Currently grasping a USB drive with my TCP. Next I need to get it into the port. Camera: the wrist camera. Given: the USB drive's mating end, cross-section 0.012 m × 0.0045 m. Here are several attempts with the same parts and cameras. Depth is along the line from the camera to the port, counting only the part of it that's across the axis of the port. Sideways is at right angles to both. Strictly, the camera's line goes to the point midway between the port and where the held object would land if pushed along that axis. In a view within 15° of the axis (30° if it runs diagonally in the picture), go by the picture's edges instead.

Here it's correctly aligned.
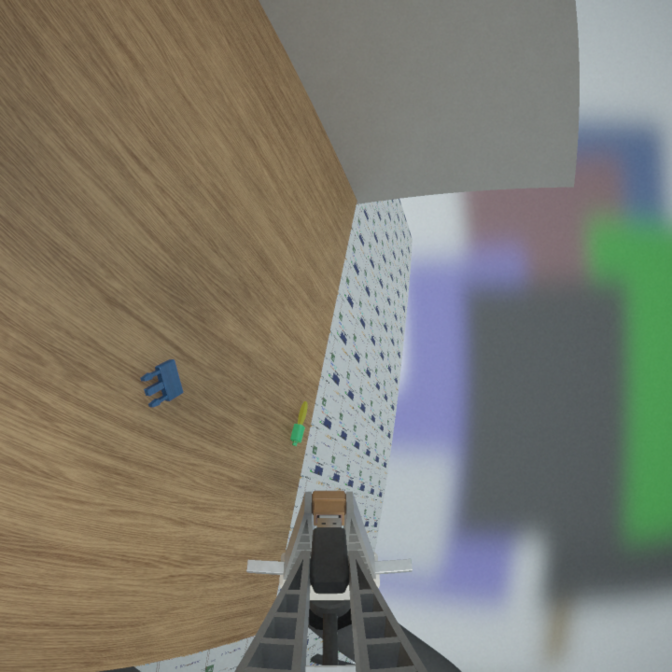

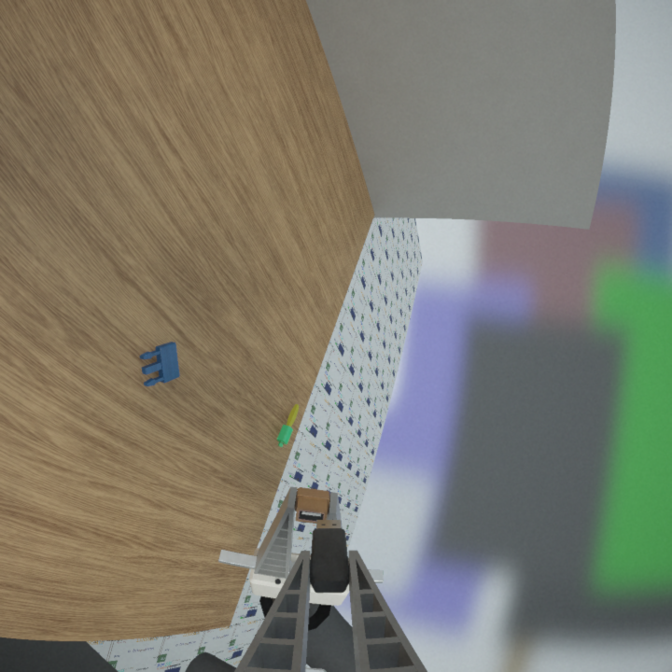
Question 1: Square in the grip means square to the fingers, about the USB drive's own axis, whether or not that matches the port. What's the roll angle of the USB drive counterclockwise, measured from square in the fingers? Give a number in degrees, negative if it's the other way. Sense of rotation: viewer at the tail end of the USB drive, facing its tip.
0
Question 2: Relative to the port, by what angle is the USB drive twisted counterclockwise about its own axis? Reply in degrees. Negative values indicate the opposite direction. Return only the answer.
8
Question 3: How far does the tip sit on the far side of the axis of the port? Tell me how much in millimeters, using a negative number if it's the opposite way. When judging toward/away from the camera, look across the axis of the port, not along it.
1.5
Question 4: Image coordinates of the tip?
(328, 523)
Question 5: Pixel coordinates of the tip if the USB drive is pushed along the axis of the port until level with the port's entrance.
(328, 519)
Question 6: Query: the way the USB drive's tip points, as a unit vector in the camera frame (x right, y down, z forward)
[-0.02, 0.00, 1.00]

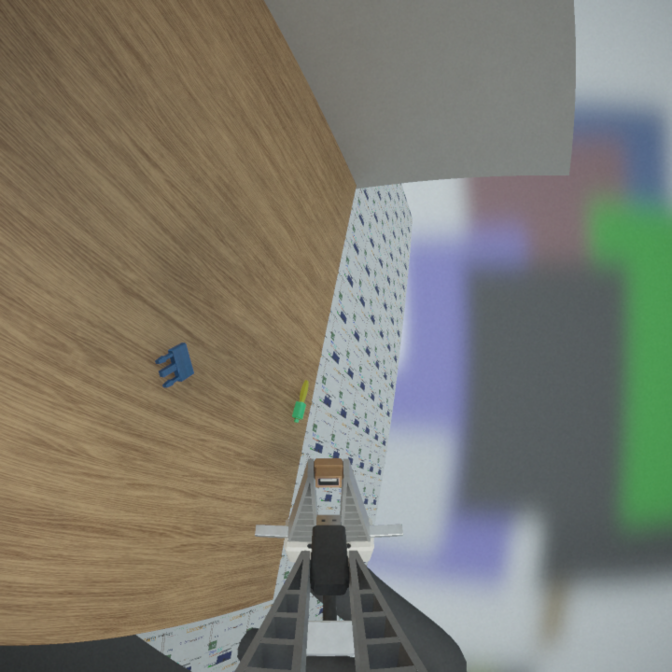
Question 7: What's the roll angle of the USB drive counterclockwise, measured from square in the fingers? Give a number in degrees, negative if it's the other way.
0
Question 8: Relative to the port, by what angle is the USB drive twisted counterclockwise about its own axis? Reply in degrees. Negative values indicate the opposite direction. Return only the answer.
0
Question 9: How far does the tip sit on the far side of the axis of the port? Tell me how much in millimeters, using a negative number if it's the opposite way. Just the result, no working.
-0.1
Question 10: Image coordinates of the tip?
(328, 518)
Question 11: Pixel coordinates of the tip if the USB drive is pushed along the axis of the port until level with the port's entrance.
(328, 481)
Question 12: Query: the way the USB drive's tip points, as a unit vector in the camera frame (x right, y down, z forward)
[-0.02, -0.09, 1.00]

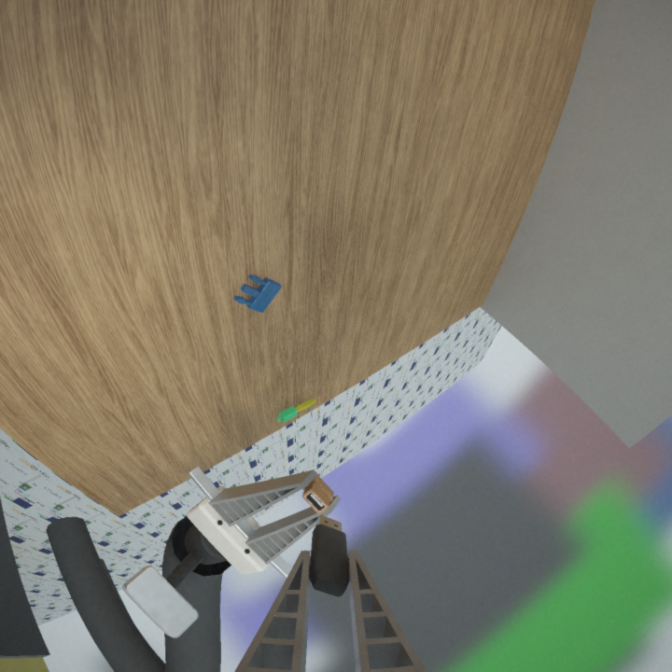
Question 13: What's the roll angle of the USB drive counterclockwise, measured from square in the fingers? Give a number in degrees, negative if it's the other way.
-25
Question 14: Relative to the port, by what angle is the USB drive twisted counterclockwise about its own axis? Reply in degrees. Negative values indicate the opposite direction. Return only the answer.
24
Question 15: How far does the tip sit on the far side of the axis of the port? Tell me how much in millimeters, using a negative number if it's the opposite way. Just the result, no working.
-3.7
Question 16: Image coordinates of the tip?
(329, 521)
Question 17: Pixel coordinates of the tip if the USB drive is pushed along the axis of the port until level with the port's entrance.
(332, 499)
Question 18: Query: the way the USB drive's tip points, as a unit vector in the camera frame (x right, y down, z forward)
[-0.02, -0.03, 1.00]

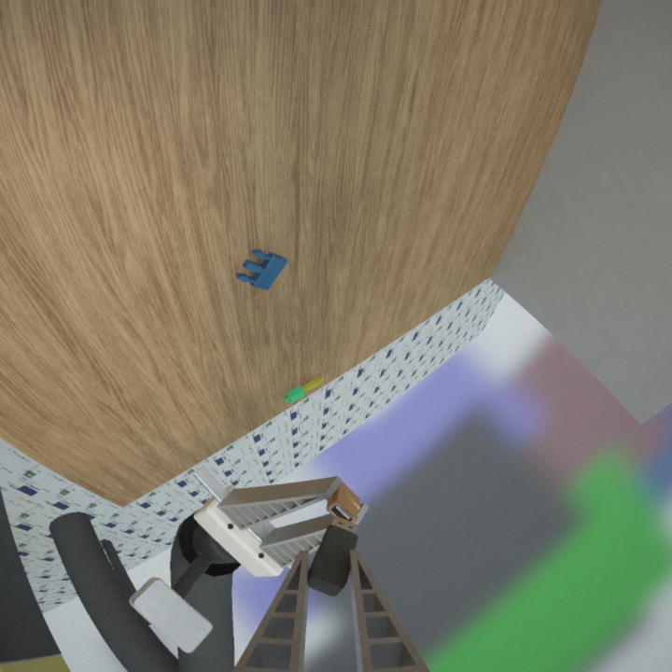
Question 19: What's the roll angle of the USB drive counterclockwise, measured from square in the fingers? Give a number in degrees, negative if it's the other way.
-21
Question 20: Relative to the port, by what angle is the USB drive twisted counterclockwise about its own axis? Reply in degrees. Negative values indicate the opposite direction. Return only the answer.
26
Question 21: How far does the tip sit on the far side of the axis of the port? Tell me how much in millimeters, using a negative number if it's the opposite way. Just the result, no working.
2.3
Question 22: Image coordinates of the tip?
(345, 523)
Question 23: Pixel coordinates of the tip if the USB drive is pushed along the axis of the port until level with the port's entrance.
(345, 518)
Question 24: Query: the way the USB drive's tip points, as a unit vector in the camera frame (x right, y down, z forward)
[0.17, -0.01, 0.98]

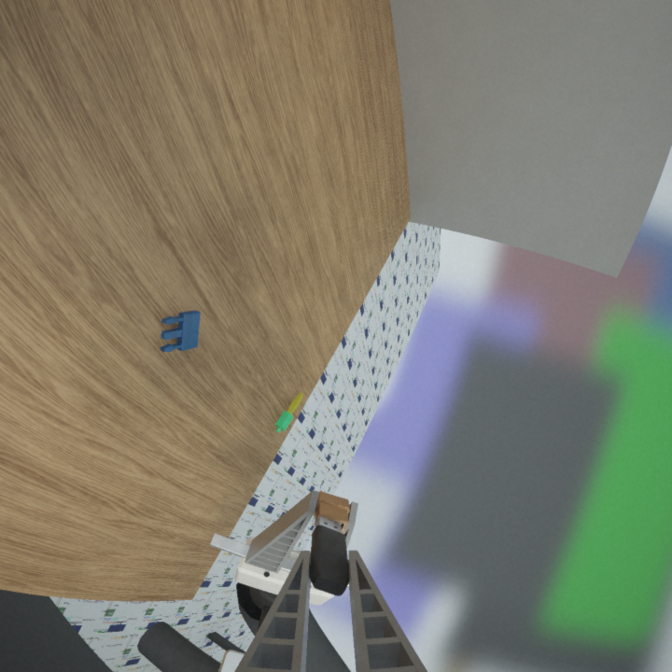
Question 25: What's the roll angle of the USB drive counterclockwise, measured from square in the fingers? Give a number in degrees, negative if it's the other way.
-26
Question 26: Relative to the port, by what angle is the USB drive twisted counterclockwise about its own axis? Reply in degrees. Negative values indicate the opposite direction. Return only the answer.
-7
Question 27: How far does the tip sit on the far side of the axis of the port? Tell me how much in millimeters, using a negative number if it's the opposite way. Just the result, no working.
-0.6
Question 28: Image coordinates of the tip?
(328, 523)
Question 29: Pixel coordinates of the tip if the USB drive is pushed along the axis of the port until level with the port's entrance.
(328, 523)
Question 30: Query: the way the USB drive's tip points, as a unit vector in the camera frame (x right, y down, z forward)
[-0.03, 0.00, 1.00]

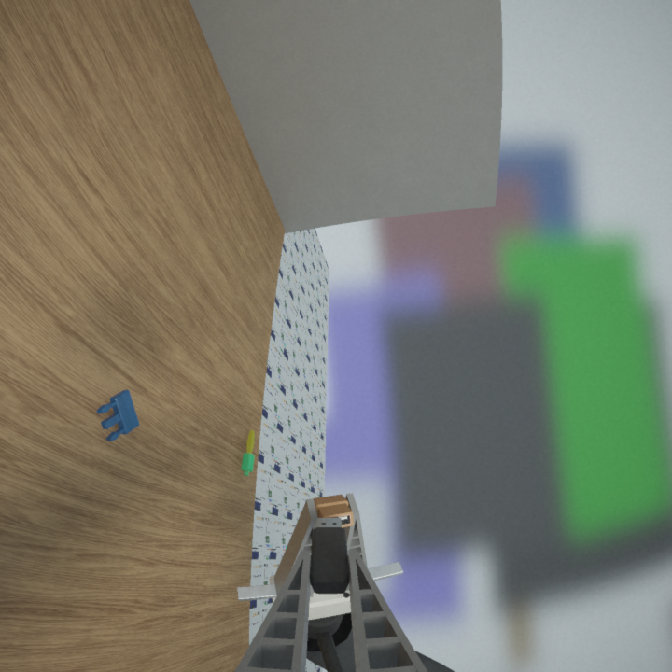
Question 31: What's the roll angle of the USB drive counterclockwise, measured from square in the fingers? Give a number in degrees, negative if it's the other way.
0
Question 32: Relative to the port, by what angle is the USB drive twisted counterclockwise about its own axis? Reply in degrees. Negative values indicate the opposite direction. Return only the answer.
-3
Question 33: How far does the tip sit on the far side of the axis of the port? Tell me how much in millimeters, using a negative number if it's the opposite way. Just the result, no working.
-3.2
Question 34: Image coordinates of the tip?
(329, 521)
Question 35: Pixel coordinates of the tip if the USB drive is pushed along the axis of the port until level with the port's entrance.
(328, 520)
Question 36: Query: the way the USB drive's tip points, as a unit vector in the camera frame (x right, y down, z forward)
[-0.02, -0.03, 1.00]

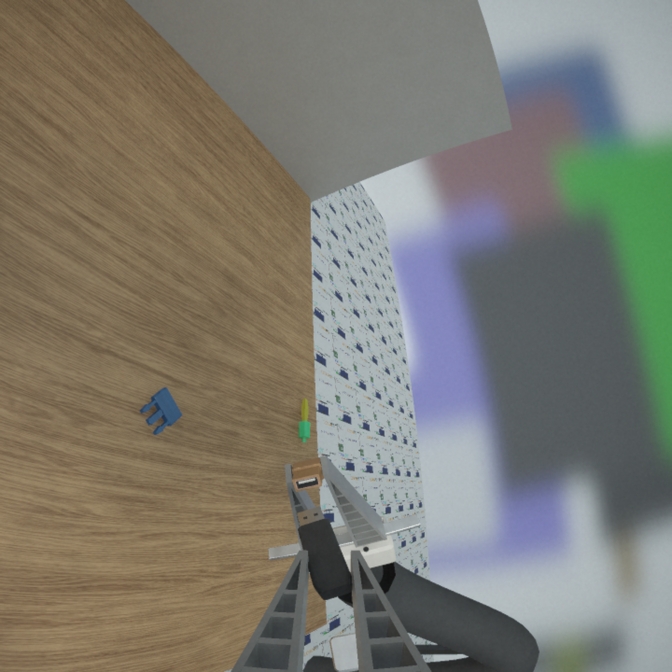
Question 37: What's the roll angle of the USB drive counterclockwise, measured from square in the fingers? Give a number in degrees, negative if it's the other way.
14
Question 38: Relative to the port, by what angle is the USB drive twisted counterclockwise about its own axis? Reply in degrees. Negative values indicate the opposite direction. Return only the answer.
0
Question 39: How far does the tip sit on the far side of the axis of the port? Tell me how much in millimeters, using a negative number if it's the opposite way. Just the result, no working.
2.5
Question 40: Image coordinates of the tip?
(309, 512)
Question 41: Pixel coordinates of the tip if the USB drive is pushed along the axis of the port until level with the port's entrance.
(312, 487)
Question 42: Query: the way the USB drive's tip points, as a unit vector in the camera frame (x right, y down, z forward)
[-0.25, -0.20, 0.95]
